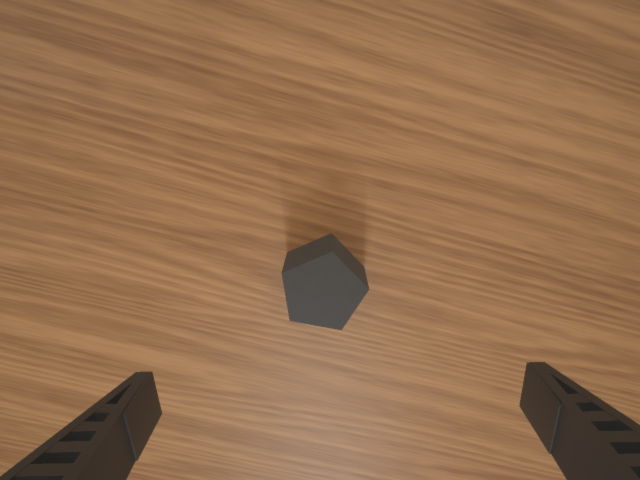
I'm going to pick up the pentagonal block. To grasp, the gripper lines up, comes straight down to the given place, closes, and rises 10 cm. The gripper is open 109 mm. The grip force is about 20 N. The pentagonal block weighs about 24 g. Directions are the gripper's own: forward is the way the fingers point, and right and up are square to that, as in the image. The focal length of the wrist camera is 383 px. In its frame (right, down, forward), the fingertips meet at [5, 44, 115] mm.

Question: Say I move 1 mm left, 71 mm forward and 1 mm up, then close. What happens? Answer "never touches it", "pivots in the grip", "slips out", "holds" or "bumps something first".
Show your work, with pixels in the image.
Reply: Open fingertips: [216, 284] and [447, 277]
Their height above the table: 16 mm
Way in: clear.
The fingers overlap it by 8 mm from their tips.
Width at the pads: 38 mm
Once gripped, the pads press on it head-on.
Weight: about 24 g
Center of mass: [323, 281], 2 mm horizontally from the middle of where it's gripped
The pads can hold that.
Answer: holds

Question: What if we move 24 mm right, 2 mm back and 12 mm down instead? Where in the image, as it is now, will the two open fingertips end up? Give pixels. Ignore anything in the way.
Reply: [240, 426] and [602, 419]

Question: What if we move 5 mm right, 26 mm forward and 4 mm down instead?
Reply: [202, 350] and [500, 342]

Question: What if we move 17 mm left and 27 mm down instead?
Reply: [122, 460] and [456, 454]

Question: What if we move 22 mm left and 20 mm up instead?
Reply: [69, 338] and [452, 328]

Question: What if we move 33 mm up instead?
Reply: [134, 294] and [540, 282]

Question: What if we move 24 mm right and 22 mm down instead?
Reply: [244, 444] and [591, 438]

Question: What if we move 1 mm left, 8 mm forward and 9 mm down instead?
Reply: [169, 396] and [504, 388]
